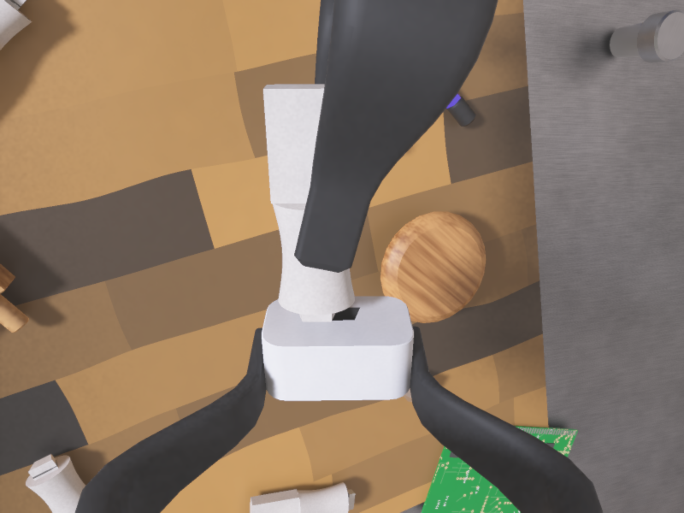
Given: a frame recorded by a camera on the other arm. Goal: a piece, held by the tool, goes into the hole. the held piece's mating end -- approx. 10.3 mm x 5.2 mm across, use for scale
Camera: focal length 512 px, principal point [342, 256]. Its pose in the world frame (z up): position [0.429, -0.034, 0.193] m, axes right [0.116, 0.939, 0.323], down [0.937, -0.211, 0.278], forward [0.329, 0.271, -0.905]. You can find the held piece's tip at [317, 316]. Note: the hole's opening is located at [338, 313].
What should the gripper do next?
Shift the piece 5 mm right and 2 mm away from the camera. Then slide it straight in.
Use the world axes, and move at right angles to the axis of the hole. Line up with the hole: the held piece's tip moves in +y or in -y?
+y
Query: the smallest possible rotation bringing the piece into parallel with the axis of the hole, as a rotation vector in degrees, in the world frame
[0, 0, 0]
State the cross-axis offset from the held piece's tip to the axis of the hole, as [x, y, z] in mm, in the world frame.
[0.4, 5.7, 0.0]
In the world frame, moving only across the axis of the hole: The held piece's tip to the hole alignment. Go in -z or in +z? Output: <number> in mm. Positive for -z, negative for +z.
0
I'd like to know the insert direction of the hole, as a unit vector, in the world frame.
[0.99, -0.07, -0.15]
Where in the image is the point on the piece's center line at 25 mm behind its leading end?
[314, 225]
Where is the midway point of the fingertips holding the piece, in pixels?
[319, 251]
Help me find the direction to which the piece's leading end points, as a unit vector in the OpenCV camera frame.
[0.00, 0.90, 0.45]
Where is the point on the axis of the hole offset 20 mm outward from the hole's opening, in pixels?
[338, 243]
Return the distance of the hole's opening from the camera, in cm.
13.2 cm
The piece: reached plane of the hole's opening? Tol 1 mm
yes
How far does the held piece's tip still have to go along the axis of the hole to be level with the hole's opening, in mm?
0 mm
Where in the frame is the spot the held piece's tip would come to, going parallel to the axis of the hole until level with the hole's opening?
[317, 317]
